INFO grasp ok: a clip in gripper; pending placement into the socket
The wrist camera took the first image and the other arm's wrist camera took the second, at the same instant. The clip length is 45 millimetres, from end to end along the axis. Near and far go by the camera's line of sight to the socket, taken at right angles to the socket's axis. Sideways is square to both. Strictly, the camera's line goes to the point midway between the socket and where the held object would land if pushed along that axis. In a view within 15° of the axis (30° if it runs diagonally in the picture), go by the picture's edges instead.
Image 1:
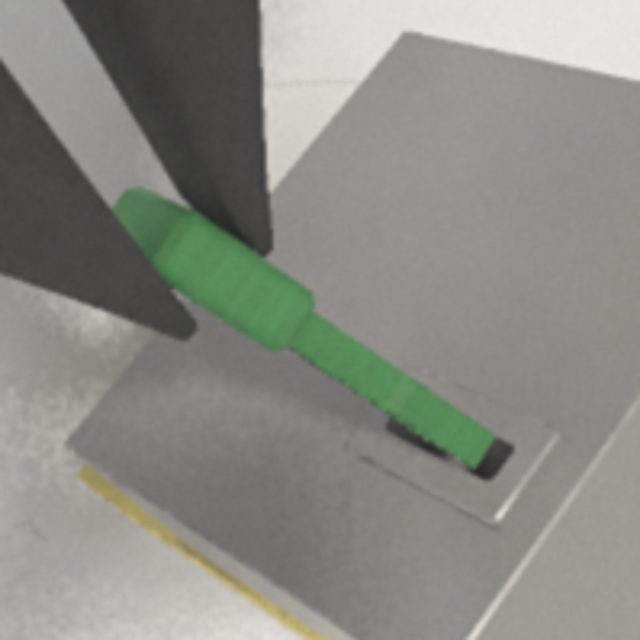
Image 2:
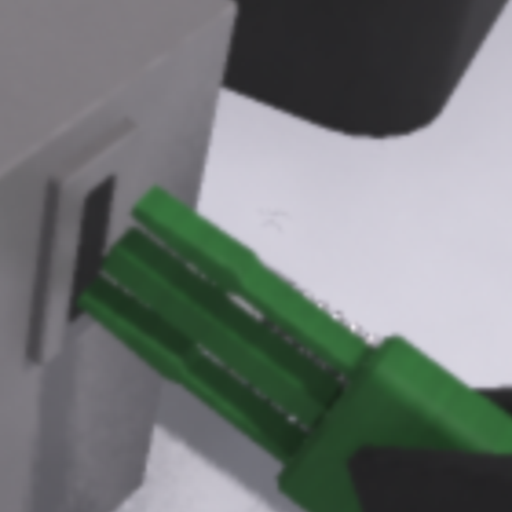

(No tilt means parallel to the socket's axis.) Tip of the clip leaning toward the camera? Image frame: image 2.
Yes
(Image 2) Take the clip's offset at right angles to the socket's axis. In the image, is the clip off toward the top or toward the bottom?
Top
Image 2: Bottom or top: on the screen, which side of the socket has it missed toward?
top
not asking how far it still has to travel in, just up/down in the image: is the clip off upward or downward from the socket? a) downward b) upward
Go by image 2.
b
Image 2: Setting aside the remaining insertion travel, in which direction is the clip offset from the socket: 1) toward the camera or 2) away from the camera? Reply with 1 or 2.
1
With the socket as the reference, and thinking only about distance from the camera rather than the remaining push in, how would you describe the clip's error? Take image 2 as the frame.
Closer to the camera than the target
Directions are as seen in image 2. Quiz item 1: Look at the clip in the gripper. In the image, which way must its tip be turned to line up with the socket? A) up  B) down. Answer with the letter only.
B
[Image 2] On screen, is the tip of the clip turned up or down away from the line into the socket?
up
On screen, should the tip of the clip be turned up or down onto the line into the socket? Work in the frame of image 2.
down
